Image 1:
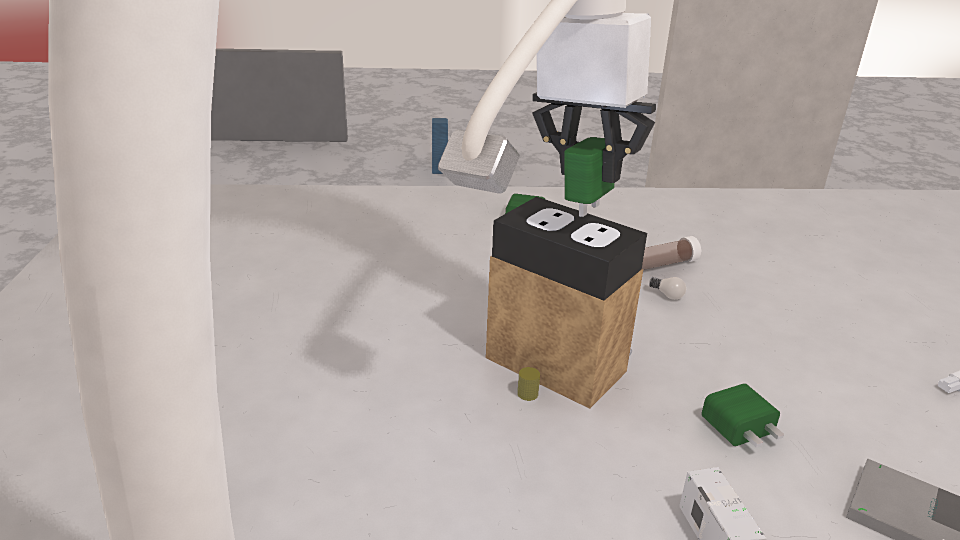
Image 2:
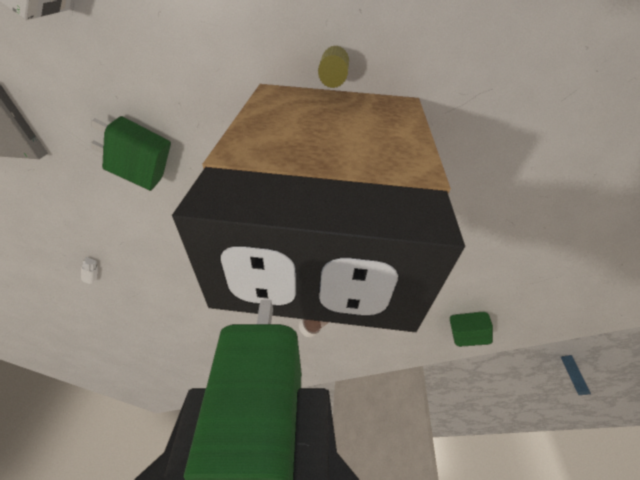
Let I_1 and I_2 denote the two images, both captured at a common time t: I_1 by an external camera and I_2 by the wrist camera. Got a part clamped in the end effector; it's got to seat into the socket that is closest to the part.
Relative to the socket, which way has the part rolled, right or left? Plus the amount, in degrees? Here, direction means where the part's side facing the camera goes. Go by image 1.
Right, 3 deg

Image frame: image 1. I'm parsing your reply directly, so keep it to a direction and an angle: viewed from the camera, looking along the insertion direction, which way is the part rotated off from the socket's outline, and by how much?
counterclockwise 3°

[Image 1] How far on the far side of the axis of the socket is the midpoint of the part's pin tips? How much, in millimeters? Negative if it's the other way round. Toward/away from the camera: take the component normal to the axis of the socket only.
5.0

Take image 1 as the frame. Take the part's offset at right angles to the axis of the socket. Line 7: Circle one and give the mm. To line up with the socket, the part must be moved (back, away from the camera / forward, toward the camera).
Forward, toward the camera, 5.0 mm

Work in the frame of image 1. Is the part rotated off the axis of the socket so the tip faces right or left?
Right

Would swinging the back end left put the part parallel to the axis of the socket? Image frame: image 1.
No

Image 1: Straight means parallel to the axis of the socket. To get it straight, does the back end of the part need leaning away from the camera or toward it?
Toward the camera
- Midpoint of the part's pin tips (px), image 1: (589, 210)
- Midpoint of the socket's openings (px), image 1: (595, 234)
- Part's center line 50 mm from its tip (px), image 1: (590, 150)
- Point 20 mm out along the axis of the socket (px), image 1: (598, 212)
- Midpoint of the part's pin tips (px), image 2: (270, 318)
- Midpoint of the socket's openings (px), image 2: (259, 279)
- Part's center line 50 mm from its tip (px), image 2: (250, 471)
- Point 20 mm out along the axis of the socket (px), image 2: (247, 318)
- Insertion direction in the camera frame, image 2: [0.10, -0.70, 0.70]
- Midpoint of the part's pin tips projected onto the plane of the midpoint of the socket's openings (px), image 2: (279, 282)
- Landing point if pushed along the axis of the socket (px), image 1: (587, 230)

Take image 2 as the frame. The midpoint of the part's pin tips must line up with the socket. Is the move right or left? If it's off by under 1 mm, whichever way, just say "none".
Left
